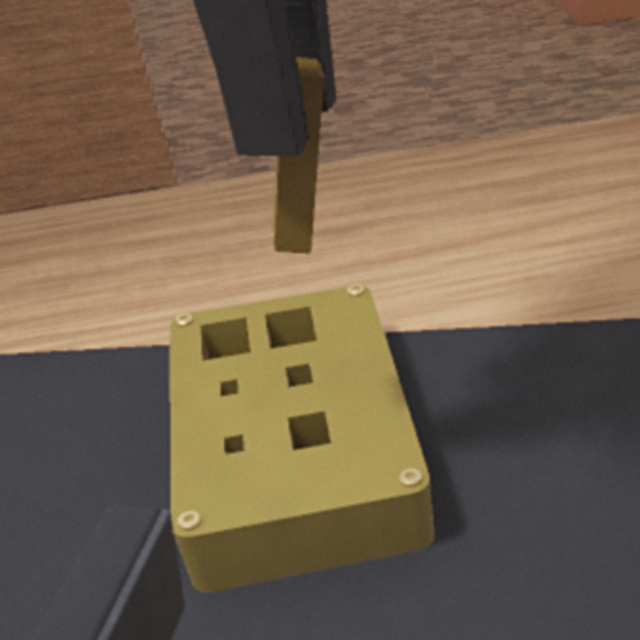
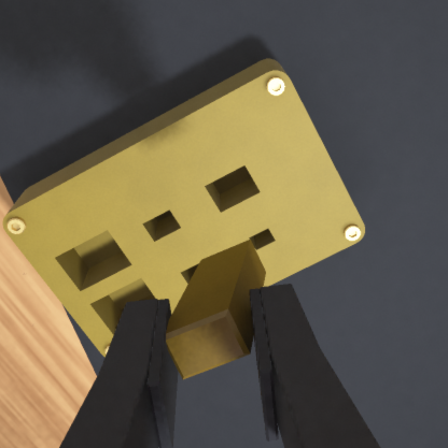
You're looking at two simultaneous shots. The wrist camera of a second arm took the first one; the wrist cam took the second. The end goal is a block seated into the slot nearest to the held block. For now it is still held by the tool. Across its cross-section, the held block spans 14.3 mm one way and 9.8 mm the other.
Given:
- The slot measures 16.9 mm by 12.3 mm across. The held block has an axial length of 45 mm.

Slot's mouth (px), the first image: [309, 430]
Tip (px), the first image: [291, 243]
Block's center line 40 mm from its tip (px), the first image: [300, 87]
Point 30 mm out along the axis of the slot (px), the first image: [293, 352]
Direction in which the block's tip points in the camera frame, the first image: [-0.14, 0.79, 0.59]
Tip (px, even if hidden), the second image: [233, 264]
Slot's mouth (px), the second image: [232, 189]
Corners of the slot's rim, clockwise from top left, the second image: [204, 186], [244, 165], [260, 192], [220, 212]
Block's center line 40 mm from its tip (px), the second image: [209, 334]
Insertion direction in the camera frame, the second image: [-0.06, -0.36, 0.93]
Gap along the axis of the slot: 64.8 mm
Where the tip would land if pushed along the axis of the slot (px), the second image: [226, 177]
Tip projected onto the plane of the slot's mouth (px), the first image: [325, 427]

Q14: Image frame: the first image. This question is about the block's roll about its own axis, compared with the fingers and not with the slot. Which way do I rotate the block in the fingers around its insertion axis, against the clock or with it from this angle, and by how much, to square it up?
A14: With the clock, 19°

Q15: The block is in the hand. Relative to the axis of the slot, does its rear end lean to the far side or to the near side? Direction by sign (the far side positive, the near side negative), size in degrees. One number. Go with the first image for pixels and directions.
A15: +4

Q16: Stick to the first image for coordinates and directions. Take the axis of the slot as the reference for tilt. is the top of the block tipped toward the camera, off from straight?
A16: no

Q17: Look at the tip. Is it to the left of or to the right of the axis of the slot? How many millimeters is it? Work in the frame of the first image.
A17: Right, 5.4 mm

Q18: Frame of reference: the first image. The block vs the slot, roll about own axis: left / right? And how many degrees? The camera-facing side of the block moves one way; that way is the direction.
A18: Left, 3 degrees

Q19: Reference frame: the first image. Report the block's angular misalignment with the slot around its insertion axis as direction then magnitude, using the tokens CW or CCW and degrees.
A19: CW 3
